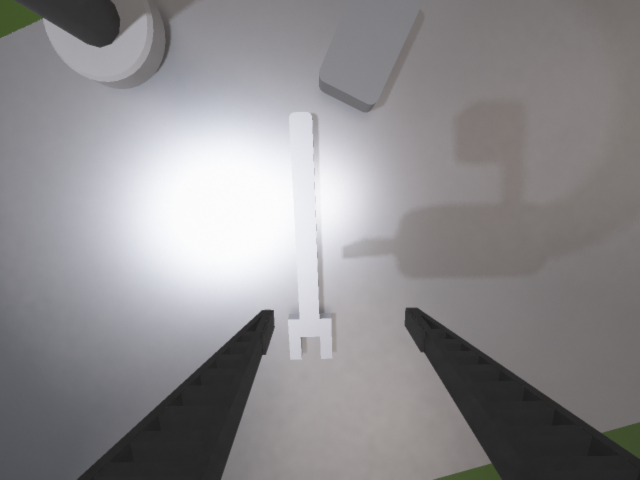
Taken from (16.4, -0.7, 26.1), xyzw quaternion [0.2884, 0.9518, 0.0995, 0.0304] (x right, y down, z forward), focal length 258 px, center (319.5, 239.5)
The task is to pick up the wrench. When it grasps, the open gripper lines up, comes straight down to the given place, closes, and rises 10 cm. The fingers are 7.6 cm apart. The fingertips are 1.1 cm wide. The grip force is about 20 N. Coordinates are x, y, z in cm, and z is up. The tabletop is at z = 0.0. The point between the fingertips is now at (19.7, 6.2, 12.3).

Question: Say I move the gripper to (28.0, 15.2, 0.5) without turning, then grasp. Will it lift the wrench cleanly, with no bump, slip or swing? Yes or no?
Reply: No

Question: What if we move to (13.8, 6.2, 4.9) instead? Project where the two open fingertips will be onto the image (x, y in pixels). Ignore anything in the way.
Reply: (346, 238) and (437, 236)

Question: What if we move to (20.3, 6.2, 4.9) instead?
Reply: (283, 279) and (370, 277)

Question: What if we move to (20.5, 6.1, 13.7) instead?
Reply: (256, 337) and (398, 335)

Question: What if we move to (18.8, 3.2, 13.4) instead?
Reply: (250, 277) and (397, 274)
